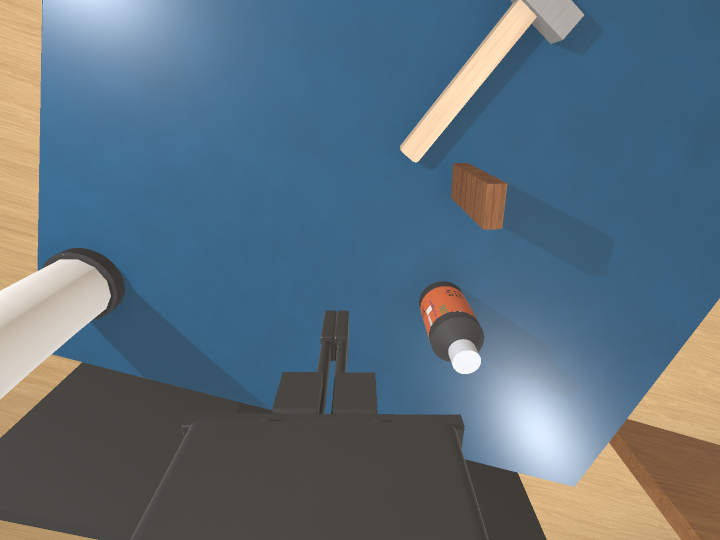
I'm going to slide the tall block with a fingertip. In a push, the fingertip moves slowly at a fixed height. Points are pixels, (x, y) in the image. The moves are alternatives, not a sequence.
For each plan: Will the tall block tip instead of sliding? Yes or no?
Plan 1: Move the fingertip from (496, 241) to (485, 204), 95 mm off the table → Yes
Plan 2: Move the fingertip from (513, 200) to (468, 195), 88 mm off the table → Yes
